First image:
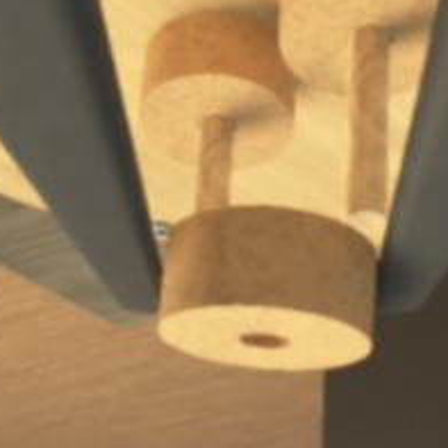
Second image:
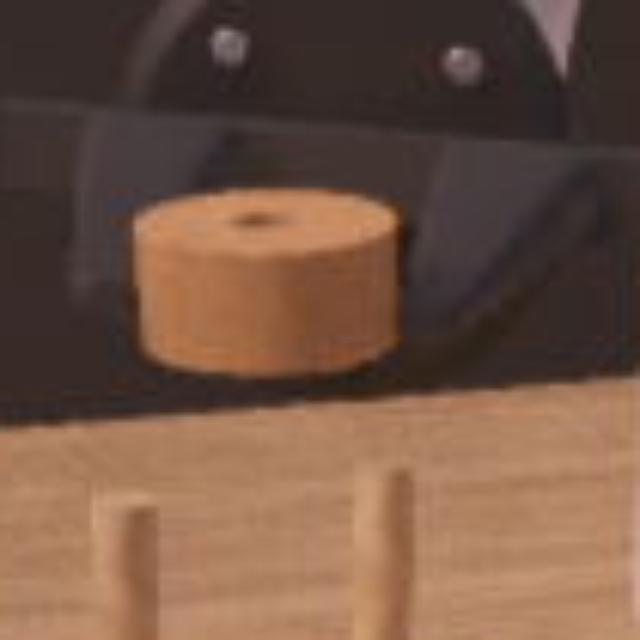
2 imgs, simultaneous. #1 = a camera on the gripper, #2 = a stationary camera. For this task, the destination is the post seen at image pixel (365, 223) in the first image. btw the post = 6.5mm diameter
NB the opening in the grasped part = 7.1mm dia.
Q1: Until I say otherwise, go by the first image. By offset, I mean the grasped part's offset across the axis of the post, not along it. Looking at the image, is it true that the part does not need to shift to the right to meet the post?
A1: No

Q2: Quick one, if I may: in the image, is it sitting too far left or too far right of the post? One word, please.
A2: left

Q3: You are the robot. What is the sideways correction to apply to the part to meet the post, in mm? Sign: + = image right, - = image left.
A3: +13 mm

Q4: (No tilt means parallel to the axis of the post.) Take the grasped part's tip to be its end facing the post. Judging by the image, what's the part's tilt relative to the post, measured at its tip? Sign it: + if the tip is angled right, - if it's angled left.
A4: 3°

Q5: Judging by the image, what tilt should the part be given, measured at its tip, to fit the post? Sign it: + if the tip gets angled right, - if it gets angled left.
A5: -3°

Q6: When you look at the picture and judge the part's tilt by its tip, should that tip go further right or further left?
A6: The tip should go further left.

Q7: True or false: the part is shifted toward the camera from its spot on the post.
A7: True

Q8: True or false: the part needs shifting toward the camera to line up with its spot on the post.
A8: False

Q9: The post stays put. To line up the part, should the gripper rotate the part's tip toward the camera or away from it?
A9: Rotate the tip 6° away from the camera.
